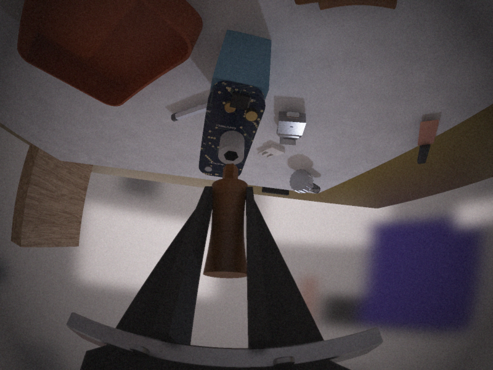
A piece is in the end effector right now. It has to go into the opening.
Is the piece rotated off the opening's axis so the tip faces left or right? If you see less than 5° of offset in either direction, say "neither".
neither

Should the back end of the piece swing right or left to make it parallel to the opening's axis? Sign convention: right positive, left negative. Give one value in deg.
0

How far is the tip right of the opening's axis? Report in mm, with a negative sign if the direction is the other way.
0

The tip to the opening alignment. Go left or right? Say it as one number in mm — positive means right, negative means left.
0

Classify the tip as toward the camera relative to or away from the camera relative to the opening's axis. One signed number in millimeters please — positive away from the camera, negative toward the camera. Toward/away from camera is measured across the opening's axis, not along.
+2

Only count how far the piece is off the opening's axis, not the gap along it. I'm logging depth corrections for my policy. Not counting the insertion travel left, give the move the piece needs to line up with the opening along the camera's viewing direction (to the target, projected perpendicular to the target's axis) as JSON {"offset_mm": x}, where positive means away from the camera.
{"offset_mm": -2}

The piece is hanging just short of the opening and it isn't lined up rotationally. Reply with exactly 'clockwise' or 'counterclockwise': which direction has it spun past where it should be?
counterclockwise

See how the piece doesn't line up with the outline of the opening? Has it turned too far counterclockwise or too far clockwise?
counterclockwise
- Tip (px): (230, 167)
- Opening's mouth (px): (231, 155)
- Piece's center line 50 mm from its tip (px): (226, 243)
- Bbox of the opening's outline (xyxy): [223, 150, 238, 160]

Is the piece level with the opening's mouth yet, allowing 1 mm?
No
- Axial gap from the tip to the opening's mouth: 8 mm
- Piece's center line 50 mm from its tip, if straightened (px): (226, 243)
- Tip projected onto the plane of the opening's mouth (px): (231, 158)
